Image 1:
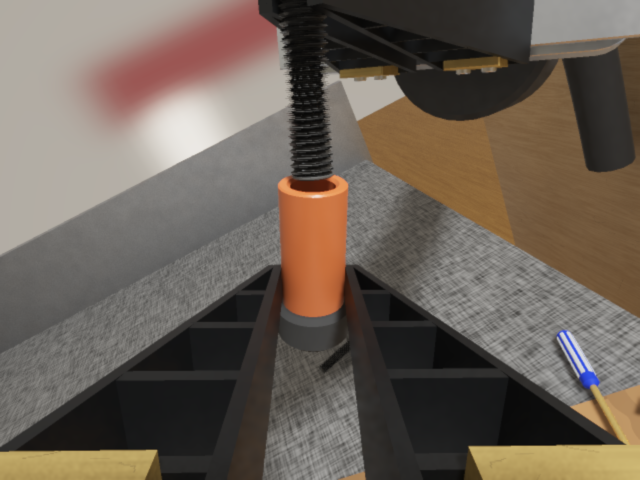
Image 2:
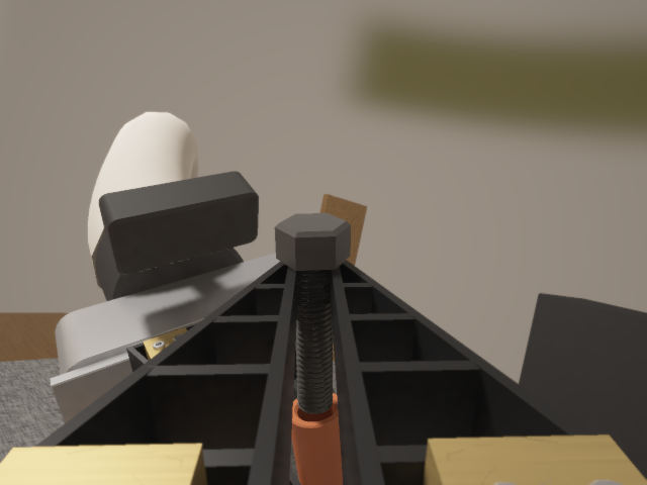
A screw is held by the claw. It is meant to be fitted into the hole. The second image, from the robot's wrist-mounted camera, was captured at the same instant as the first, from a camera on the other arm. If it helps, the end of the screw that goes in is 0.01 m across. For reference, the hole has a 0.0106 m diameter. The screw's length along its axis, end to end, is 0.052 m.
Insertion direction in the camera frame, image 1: [0.00, 0.89, 0.45]
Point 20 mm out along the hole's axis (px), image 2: (305, 342)
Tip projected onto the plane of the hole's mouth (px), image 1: (313, 183)
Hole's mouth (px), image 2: (315, 407)
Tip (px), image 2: (315, 402)
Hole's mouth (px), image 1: (313, 183)
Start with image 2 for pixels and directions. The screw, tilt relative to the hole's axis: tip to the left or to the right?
Left
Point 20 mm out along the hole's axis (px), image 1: (312, 91)
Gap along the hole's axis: 0.0015 m
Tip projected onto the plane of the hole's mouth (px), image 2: (315, 407)
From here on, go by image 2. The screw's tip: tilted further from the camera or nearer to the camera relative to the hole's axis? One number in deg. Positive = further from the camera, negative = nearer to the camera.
6
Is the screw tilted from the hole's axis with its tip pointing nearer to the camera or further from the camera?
Further
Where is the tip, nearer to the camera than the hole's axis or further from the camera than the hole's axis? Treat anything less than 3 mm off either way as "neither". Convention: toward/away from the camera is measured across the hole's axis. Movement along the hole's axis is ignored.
neither
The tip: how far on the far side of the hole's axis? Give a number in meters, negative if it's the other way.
0.0000
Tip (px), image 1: (313, 176)
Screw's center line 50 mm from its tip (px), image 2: (313, 231)
